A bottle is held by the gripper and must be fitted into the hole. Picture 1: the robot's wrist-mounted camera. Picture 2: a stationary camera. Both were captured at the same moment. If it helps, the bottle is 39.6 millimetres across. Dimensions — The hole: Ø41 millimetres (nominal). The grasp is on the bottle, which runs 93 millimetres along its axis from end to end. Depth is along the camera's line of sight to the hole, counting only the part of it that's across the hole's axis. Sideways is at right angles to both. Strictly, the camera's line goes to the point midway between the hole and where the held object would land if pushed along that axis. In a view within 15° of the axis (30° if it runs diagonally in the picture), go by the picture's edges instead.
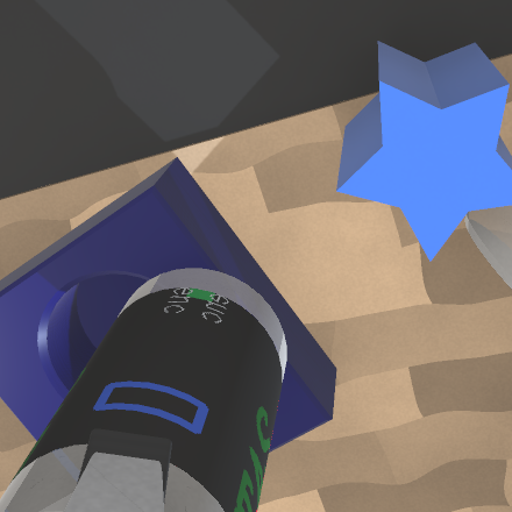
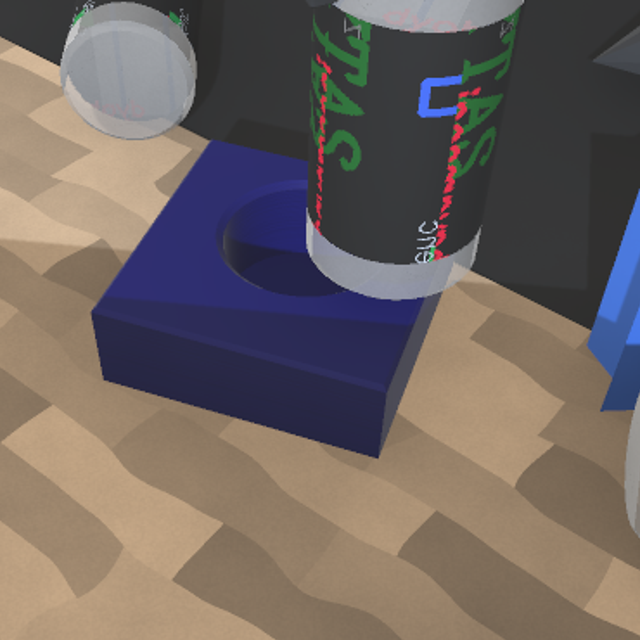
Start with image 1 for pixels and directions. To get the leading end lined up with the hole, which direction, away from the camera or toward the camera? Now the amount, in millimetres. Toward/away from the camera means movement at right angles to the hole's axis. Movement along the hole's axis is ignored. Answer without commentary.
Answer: 17 mm away

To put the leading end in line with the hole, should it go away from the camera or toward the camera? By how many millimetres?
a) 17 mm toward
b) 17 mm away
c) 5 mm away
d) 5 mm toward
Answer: b

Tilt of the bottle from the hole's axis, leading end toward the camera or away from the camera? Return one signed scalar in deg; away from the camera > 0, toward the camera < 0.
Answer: 0
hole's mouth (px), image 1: (122, 352)
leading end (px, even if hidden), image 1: (202, 343)
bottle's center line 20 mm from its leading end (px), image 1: (183, 391)
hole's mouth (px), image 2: (305, 235)
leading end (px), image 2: (390, 247)
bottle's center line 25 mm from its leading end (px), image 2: (400, 157)
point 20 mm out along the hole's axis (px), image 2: (307, 167)
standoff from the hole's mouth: 8 mm
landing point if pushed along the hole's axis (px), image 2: (387, 271)
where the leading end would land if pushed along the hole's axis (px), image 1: (208, 327)

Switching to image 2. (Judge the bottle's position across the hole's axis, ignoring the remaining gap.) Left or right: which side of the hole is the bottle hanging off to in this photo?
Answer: right
